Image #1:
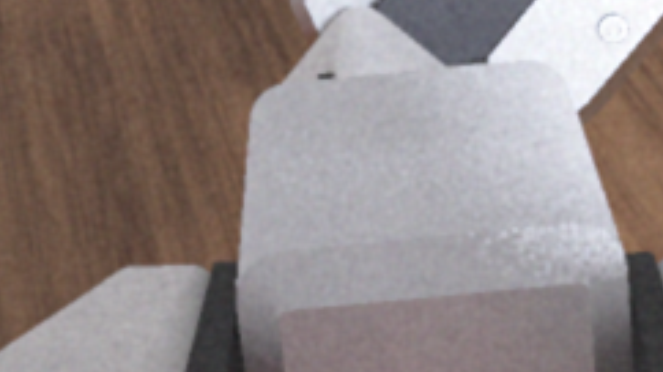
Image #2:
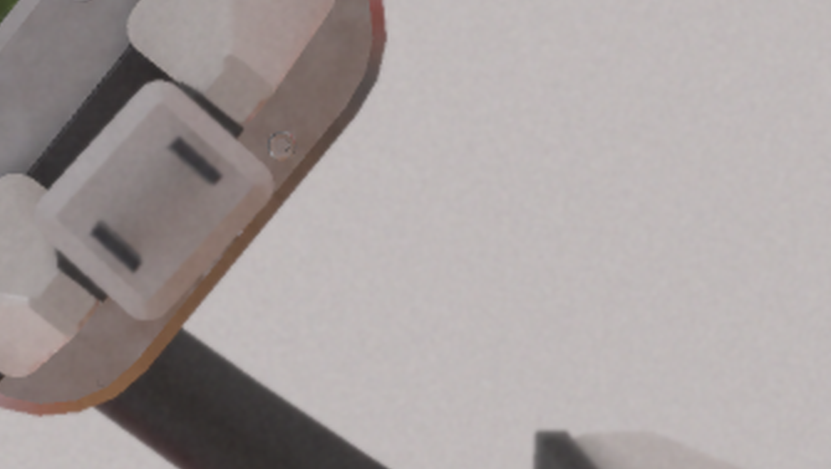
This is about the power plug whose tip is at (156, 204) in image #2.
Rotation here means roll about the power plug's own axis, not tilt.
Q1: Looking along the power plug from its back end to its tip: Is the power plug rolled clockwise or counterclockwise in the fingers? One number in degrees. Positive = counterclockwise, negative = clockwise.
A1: 3
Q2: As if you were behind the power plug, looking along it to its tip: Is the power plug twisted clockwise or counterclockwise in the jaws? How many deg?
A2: 3° counterclockwise
